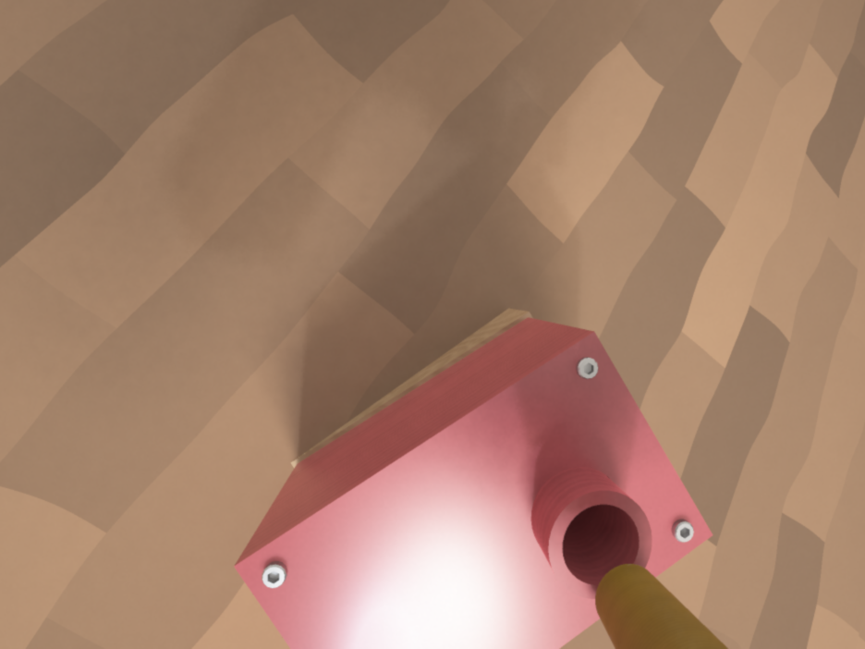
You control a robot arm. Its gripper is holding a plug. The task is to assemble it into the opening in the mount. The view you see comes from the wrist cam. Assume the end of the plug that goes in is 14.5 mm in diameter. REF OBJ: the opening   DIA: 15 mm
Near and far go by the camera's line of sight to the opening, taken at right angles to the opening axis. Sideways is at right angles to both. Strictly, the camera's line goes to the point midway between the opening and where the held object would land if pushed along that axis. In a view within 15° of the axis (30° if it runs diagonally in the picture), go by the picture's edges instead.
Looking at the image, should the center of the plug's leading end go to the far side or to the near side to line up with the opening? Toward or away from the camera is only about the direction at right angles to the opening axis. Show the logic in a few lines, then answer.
Leading end at (627, 597), opening at (601, 544)
Gap along the axis ≈ 3.2 mm
Pushed straight in, it lands at (618, 585)
Its miss has a component of 41.5 px to the far side
Scale that way ≈ 5.06 px/mm
Offset = 41.5 / 5.06 = 8.2 mm
Final answer: Near side

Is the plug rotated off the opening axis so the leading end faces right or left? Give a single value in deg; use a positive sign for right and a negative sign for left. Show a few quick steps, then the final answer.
Leading end at (627, 597)
10 mm back along its center line: (660, 643)
If it were straight, that would be at (660, 643)
The difference has a component of 0.0 px right
At about 6.53 px/mm, that's 0.0 / 6.53 = 0.0 mm
Its tail end leans asin(0.0 / 10) = 0° that way
Final answer: 0

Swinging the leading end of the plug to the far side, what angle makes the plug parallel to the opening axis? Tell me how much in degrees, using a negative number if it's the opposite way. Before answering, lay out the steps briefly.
Leading end at (627, 597)
10 mm back along its center line: (660, 643)
If it were straight, that would be at (660, 643)
The difference has a component of 0.0 px to the near side
At about 5.94 px/mm, that's 0.0 / 5.94 = 0.0 mm
Its tail end leans asin(0.0 / 10) = 0° that way
Final answer: 0
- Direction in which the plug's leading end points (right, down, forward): [-0.13, -0.01, 0.99]
